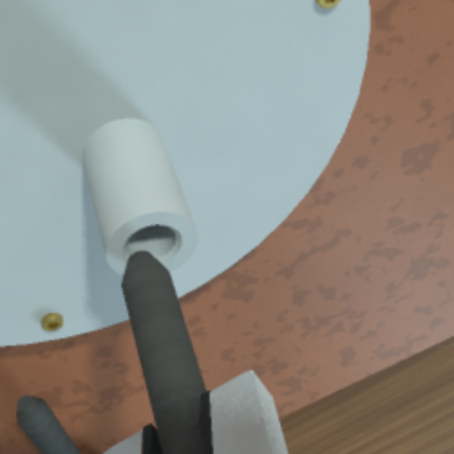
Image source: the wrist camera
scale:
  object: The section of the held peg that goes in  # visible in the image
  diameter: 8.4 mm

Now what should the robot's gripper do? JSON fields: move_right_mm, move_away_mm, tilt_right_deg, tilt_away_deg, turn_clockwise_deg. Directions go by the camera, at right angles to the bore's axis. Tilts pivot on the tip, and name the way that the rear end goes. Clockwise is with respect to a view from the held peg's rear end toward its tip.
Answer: {"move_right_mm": 2.6, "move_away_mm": -1.9, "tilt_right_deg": 0, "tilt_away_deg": 0, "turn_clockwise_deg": 0}
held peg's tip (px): (140, 259)
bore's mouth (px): (152, 246)
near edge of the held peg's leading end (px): (137, 251)
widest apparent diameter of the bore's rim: 51 px
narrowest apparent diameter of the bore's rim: 34 px
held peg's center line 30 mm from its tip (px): (182, 411)
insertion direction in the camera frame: [-0.24, -0.64, 0.73]
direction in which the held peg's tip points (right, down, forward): [-0.23, -0.64, 0.73]
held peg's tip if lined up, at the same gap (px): (152, 247)
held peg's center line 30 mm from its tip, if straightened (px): (184, 411)
